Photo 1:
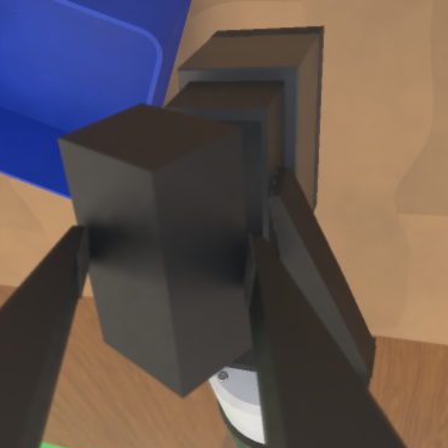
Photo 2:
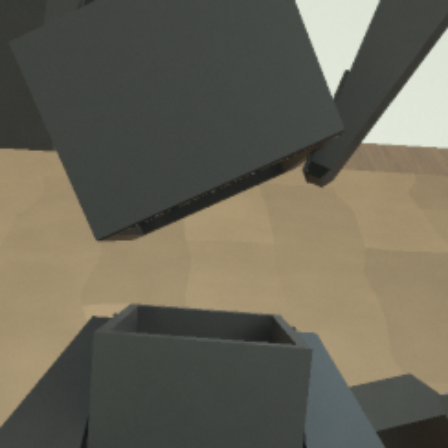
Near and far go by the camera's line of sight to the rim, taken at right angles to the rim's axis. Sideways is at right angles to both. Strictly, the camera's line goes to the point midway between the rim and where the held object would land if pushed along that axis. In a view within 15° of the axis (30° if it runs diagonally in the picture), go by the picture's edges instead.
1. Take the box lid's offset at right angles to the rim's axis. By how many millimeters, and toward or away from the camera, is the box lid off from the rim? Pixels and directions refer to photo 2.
2.9 mm away from the camera.
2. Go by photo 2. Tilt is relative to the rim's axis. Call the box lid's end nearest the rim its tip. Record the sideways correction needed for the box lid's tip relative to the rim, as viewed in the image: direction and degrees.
Left, 28°
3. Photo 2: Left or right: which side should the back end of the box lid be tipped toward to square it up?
Right
